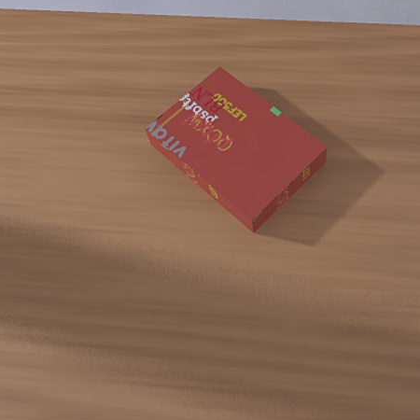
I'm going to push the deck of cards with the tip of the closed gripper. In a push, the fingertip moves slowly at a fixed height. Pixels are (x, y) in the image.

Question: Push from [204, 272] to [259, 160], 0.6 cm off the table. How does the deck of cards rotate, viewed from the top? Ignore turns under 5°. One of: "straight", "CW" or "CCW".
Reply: CCW
